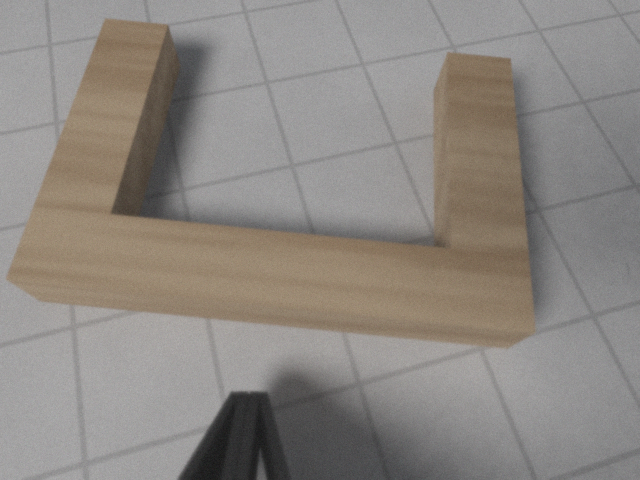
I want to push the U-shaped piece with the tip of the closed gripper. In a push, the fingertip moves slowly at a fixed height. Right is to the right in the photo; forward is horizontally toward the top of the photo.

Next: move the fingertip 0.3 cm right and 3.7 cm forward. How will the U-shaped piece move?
It slides along with almost no turn.
